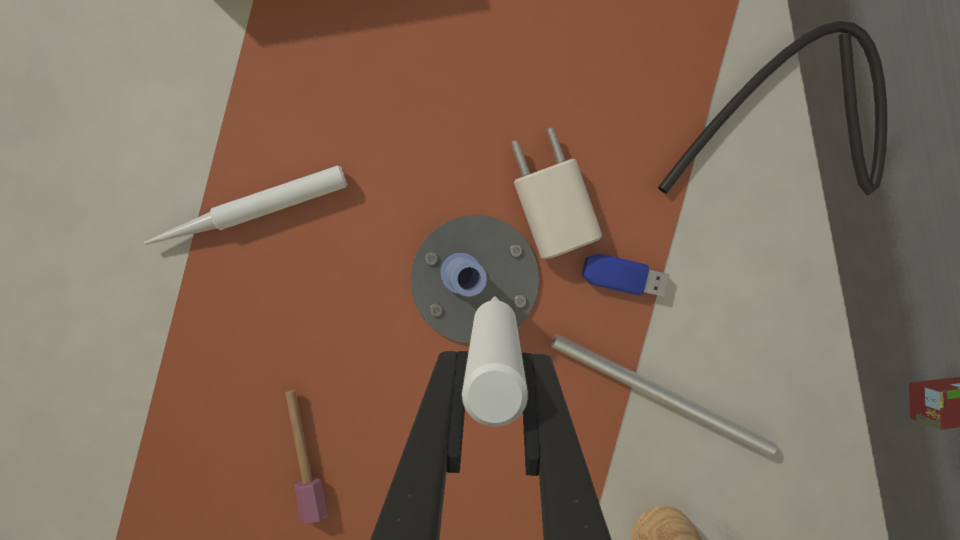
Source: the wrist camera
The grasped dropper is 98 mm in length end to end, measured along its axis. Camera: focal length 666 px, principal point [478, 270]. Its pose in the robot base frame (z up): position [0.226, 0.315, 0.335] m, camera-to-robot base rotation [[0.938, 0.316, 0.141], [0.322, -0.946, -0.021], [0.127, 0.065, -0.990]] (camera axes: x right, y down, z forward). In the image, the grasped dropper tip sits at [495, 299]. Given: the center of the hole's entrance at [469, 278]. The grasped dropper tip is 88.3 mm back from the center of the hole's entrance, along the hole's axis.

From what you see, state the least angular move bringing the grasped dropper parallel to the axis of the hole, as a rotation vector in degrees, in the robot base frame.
[-6, 7, 0]
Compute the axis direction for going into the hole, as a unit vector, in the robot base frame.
[0.00, 0.00, -1.00]
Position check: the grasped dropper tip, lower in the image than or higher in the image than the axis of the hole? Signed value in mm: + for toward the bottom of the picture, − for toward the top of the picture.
-0.5
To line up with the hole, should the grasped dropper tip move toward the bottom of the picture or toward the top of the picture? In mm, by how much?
Down, 0.5 mm
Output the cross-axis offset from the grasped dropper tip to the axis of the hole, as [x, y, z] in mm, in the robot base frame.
[2.1, 0.1, 0.0]
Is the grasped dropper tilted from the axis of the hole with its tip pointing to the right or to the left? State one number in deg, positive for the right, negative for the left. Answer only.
9
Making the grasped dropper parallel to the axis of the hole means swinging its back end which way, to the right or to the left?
Right
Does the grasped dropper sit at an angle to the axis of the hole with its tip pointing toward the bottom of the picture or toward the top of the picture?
Up
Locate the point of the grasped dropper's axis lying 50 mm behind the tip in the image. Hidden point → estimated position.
[494, 334]
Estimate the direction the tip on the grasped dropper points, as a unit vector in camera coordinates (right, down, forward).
[0.03, -0.12, 0.99]
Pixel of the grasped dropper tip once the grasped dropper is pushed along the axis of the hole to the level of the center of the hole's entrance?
[464, 277]
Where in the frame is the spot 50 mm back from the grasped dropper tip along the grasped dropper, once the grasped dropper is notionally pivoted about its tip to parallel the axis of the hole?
[526, 322]
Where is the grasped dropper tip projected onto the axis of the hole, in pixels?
[501, 300]
